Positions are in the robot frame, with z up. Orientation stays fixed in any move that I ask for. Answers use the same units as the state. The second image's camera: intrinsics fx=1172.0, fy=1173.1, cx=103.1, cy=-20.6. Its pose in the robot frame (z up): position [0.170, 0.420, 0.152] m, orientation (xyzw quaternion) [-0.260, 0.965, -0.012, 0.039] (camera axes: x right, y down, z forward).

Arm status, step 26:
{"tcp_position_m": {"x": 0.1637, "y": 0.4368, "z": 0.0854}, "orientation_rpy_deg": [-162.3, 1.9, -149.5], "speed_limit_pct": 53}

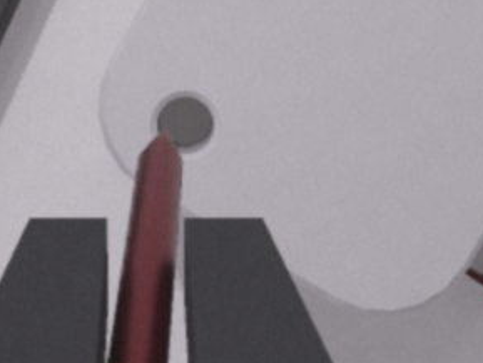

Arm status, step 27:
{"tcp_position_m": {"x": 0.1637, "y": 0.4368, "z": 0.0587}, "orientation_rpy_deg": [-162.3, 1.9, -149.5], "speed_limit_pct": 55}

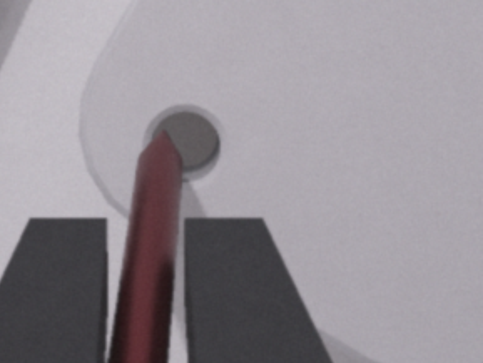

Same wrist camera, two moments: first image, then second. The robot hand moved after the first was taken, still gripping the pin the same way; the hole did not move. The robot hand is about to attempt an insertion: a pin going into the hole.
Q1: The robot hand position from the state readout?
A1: {"x": 0.1637, "y": 0.4368, "z": 0.0587}
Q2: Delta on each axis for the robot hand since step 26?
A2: {"x": 0.0000, "y": 0.0000, "z": -0.0267}
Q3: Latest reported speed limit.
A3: 55%
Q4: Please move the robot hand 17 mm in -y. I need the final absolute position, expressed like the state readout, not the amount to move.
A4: {"x": 0.1637, "y": 0.4198, "z": 0.0587}
